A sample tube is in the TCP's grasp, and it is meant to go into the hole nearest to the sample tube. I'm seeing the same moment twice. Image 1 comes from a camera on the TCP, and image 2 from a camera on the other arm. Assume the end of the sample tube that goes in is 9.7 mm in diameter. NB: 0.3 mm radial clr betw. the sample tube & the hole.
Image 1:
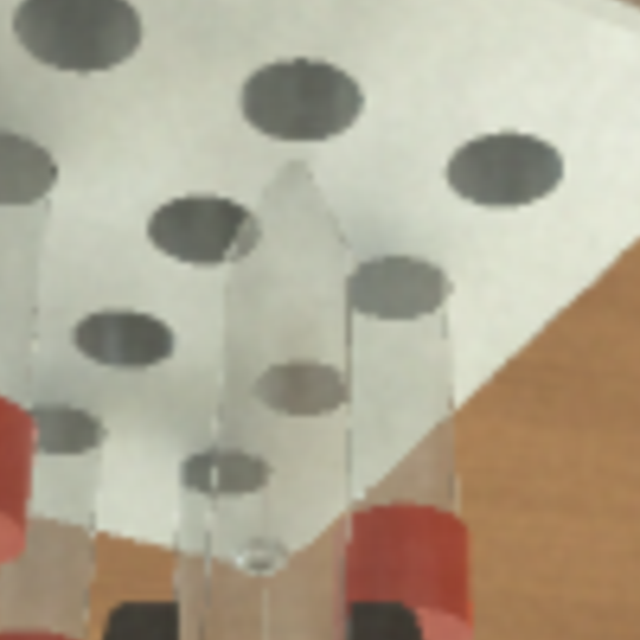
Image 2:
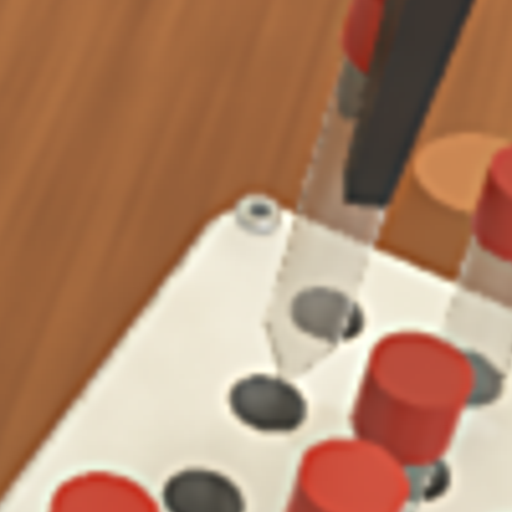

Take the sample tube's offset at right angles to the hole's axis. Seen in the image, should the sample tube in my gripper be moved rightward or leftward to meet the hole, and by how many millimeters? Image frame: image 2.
Leftward, 1.4 mm
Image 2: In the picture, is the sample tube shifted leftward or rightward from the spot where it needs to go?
It's shifted rightward.
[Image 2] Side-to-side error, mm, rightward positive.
1.4 mm
